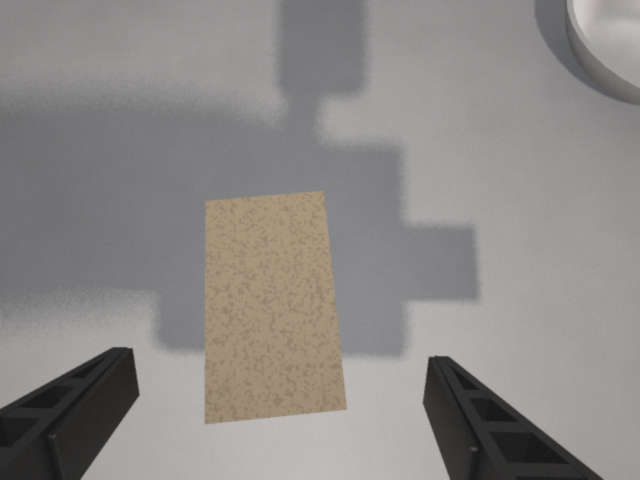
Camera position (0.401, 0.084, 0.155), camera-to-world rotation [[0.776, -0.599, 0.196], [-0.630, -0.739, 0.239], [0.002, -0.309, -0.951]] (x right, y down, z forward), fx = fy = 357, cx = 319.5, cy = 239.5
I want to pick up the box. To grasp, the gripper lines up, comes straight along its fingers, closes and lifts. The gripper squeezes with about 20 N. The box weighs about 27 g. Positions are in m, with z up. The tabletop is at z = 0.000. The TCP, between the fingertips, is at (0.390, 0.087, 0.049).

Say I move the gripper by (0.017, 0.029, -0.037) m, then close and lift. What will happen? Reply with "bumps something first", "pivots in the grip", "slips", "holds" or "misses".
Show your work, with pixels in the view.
Open fingertips: (181, 279) and (379, 284)
Their height above the table: 0.012 m
Way in: clear.
The fingers overlap it by 0.031 m from their tips.
Width at the pads: 0.047 m
Once gripped, the pads press on it head-on.
Weight: about 27 g
Center of mass: (275, 302)
The pads can hold that.
Answer: holds

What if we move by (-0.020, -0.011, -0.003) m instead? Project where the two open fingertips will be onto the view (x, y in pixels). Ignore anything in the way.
(98, 453) and (397, 462)

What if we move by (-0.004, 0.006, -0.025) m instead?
(153, 362) and (384, 369)
